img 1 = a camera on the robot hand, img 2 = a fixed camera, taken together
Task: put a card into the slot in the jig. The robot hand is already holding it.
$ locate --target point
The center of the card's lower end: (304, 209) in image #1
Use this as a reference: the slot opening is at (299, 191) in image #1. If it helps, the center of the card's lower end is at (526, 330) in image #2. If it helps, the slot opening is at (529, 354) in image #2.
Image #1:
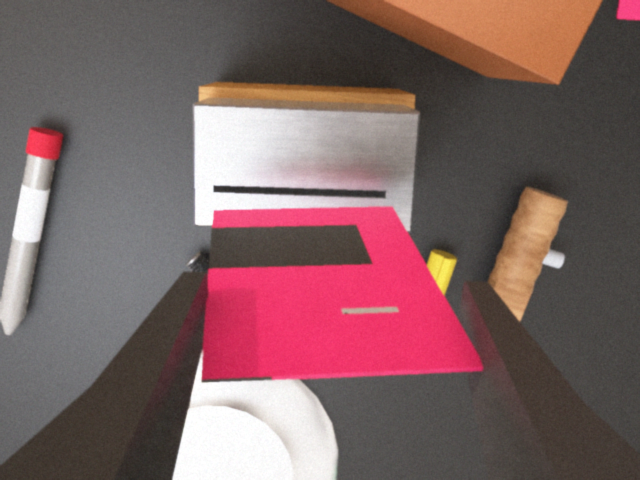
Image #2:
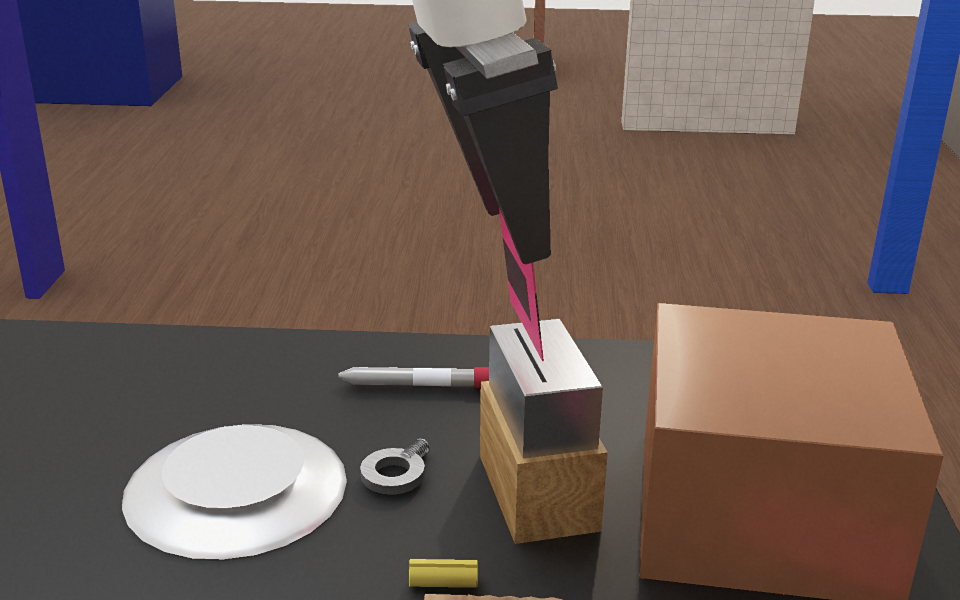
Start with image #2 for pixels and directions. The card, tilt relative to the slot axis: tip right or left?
right
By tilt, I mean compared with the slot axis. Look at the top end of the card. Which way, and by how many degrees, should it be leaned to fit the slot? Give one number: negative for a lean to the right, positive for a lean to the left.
-7°
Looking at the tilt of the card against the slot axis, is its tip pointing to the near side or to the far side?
far side
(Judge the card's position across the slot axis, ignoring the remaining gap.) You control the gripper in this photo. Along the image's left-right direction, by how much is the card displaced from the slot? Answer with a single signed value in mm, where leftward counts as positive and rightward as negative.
+2 mm
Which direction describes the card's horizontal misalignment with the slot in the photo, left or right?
Left
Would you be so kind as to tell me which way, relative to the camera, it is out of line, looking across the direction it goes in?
Toward the camera
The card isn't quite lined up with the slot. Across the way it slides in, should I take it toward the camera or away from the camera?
away
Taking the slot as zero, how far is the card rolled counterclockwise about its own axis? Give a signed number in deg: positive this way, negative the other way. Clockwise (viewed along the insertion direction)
1
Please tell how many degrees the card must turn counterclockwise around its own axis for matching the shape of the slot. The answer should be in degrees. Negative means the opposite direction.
-1
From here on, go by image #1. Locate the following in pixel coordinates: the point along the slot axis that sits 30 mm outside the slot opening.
(298, 211)
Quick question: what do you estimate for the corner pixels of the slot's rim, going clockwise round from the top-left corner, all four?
(213, 185), (386, 191), (385, 198), (213, 192)
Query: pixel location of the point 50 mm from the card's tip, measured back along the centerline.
(323, 286)
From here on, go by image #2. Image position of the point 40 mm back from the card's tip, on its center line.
(518, 263)
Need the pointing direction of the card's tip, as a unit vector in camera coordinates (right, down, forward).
[0.12, 0.81, 0.57]
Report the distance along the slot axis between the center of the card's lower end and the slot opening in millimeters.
15 mm
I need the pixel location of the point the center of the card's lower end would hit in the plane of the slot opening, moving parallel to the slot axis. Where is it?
(525, 356)
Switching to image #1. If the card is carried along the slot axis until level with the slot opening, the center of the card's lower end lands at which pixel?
(304, 199)
